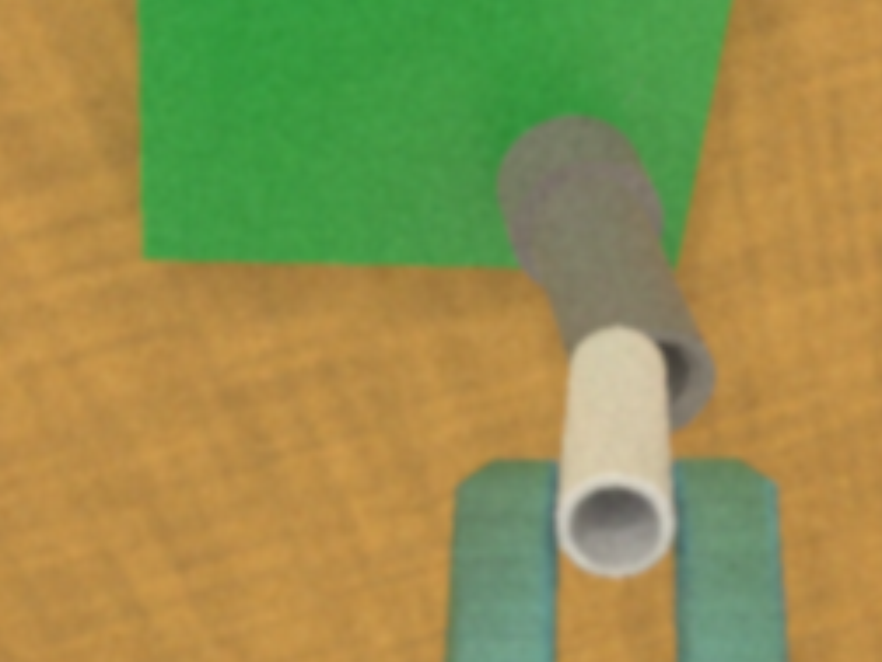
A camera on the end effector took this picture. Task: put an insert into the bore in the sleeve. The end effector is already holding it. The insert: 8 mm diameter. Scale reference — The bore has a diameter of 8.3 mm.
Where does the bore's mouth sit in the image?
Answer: (648, 385)
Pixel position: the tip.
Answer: (617, 371)
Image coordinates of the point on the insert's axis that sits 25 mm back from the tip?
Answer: (615, 515)
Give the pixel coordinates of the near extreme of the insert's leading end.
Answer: (603, 330)
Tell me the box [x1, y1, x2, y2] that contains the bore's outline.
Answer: [604, 348, 692, 421]
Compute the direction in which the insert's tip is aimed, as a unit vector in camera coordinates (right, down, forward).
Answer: [0.01, -0.35, 0.94]
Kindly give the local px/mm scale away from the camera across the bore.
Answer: 8.5
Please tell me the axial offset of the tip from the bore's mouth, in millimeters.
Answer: 5.6 mm
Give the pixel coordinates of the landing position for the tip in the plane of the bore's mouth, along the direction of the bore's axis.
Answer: (603, 334)
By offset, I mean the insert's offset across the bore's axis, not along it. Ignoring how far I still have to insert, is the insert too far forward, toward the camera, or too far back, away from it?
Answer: It's too far forward.
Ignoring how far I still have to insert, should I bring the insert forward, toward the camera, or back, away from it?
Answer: I should bring it back.
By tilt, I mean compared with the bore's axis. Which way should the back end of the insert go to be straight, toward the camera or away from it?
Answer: Away from the camera, by 16.5°.
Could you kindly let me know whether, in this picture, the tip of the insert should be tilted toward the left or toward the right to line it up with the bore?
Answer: The tip should be tilted toward the left.
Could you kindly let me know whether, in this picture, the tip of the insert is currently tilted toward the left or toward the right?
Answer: The tip is tilted toward the right.
